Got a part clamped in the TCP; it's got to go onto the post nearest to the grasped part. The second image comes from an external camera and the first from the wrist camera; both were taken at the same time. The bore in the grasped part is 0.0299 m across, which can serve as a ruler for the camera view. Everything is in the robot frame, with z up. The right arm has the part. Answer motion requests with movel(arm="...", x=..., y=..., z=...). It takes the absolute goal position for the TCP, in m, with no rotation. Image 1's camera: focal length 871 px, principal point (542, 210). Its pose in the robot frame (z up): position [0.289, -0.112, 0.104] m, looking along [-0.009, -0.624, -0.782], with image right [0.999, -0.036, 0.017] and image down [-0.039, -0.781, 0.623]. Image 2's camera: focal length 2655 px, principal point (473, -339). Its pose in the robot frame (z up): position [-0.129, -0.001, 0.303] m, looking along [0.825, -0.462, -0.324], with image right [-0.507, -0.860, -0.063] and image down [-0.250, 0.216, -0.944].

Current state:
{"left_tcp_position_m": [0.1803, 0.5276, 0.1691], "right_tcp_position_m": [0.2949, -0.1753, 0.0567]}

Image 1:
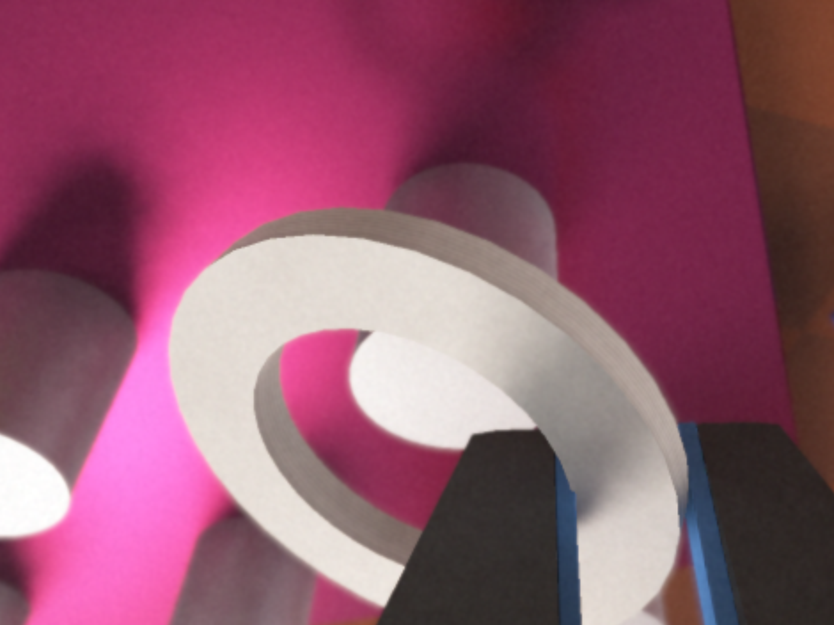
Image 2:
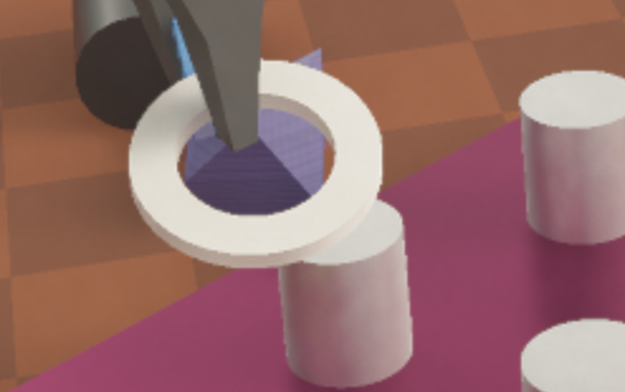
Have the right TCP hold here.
movel(arm="right", x=0.2949, y=-0.1753, z=0.0567)
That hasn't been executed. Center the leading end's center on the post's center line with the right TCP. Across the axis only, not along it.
movel(arm="right", x=0.2949, y=-0.1911, z=0.0567)
